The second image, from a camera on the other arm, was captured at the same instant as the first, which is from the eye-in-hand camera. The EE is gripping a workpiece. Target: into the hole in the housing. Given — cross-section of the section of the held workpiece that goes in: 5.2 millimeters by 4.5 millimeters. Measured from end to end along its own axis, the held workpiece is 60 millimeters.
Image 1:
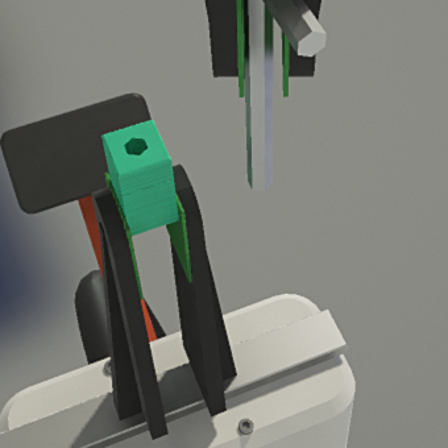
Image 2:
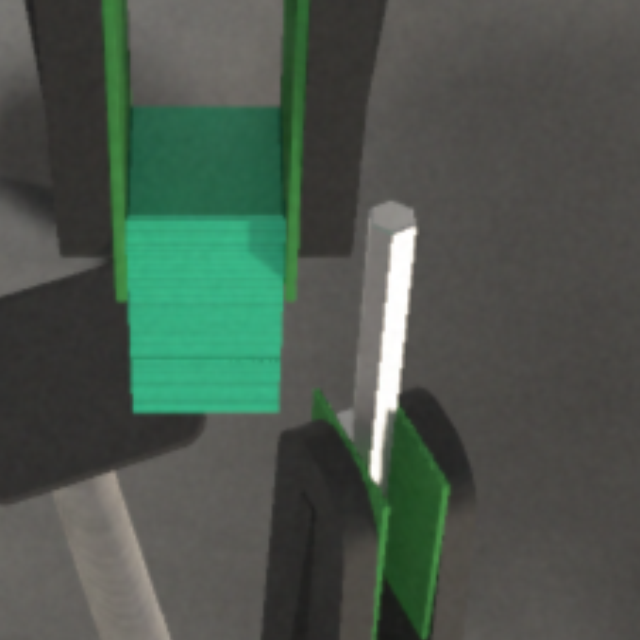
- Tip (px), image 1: (260, 183)
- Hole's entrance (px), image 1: (135, 146)
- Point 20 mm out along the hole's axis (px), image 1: (126, 86)
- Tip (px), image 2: (392, 216)
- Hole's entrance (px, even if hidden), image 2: (205, 356)
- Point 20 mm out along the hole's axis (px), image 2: (205, 493)
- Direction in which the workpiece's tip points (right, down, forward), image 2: [0.00, -0.70, -0.72]
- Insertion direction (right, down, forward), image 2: [0.00, -0.70, -0.72]
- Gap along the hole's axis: 10.2 mm
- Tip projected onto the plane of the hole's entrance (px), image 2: (399, 142)
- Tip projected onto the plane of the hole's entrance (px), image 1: (260, 212)
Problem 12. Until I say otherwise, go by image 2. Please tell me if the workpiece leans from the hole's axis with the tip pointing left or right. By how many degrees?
0 deg
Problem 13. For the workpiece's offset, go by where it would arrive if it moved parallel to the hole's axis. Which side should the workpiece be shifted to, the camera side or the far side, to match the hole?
The camera side, 29.0 mm.
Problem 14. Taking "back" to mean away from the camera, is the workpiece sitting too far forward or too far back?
too far back
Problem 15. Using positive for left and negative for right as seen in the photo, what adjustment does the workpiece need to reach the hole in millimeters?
+16.9 mm
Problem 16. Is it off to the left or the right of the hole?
right
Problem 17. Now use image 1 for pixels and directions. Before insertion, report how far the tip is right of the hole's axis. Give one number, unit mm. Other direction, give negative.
25.9
